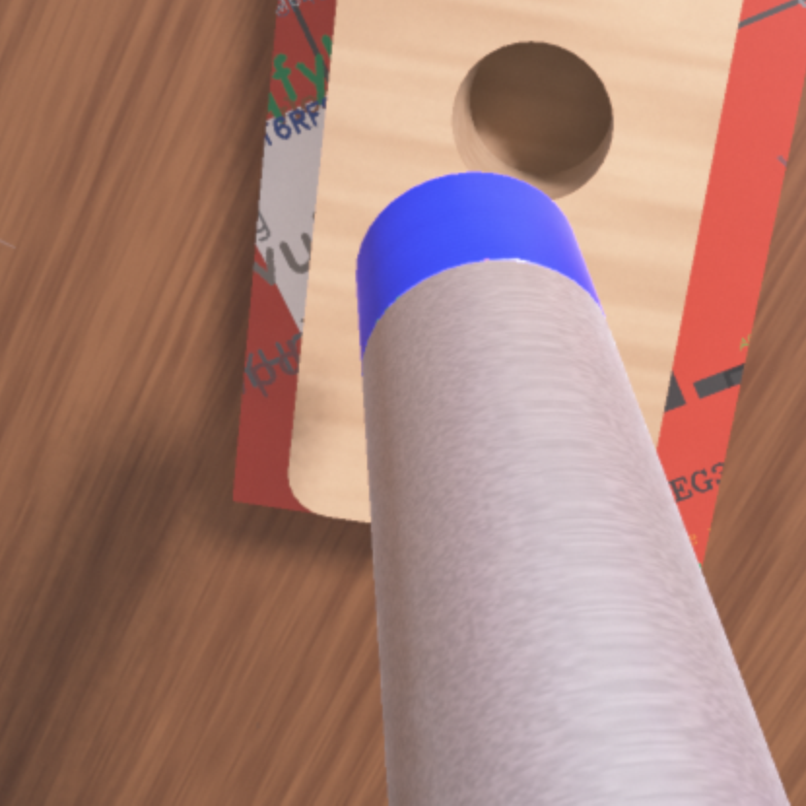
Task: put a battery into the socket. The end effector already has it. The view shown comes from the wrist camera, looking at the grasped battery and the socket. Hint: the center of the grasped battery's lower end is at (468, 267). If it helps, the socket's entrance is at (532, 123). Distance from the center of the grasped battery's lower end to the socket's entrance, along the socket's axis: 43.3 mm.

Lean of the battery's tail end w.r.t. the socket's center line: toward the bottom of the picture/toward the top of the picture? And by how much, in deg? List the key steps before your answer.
Leading end at (468, 267)
30 mm back along its center line: (525, 532)
If it were straight, that would be at (404, 409)
The difference has a component of 139.4 px toward the bottom of the picture
At about 15.57 px/mm, that's 139.4 / 15.57 = 9.0 mm
Its tail end leans asin(9.0 / 30) = 17° that way, so its leading end points toward the top of the picture
Final answer: down, 17°

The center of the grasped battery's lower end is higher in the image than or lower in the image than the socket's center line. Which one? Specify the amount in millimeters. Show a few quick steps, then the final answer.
Leading end at (468, 267), socket at (532, 123)
Gap along the axis ≈ 43.3 mm
Pushed straight in, it lands at (512, 170)
Its miss has a component of 46.8 px toward the bottom of the picture
Scale that way ≈ 8.29 px/mm
Offset = 46.8 / 8.29 = 5.6 mm
Final answer: lower, 5.6 mm

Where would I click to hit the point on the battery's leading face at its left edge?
(356, 281)

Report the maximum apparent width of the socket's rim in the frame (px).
163 px

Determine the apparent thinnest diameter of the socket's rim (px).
159 px

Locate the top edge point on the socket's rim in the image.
(531, 41)

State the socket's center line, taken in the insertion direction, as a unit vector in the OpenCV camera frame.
[0.00, -0.25, 0.97]

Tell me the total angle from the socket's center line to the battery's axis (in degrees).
22°
